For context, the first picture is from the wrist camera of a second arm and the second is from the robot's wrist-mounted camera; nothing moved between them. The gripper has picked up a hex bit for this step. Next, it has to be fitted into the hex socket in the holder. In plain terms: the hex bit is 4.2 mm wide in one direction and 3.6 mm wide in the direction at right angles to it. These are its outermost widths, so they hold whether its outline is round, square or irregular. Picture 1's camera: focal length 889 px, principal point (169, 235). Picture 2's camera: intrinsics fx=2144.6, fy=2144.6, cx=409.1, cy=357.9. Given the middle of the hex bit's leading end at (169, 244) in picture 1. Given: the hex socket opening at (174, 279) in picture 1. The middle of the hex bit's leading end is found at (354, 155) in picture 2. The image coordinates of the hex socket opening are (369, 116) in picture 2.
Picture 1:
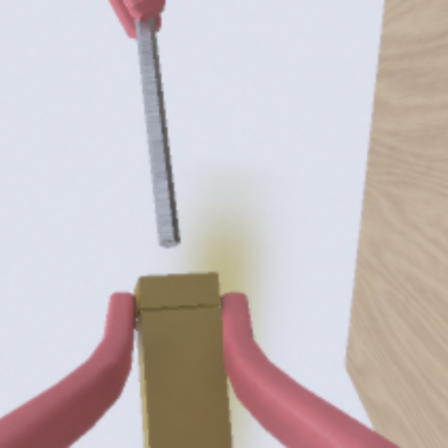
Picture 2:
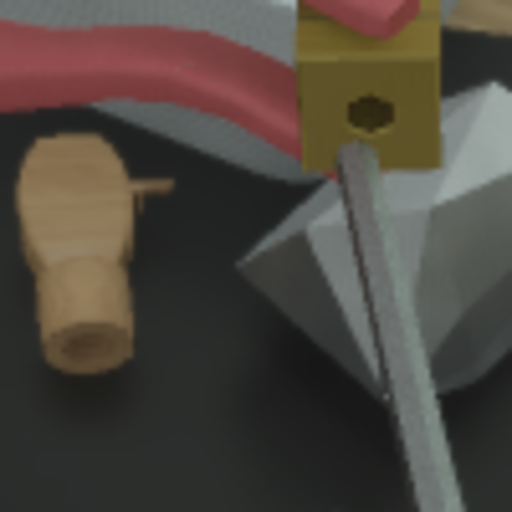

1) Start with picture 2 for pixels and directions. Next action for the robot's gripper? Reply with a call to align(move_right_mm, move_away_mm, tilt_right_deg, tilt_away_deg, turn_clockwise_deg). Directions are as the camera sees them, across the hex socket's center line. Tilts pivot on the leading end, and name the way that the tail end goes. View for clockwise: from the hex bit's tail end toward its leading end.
align(1.3, 0.5, -10, 2, -12)
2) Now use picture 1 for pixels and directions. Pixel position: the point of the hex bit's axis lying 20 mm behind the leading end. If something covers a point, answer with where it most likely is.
(159, 151)
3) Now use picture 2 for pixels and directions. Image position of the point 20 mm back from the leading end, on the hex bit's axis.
(387, 295)
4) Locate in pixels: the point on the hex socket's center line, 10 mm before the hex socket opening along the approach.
(367, 183)
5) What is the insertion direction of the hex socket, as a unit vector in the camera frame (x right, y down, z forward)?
[0.01, -0.71, 0.70]
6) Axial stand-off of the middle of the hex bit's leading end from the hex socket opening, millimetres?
7 mm
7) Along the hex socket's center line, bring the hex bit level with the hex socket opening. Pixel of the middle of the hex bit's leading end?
(356, 112)
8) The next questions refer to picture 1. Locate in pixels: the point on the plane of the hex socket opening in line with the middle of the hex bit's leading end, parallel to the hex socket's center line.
(172, 278)
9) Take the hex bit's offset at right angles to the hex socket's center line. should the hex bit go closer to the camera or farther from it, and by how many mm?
farther from the camera, 1 mm
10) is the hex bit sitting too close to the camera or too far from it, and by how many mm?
too close to the camera, 1 mm
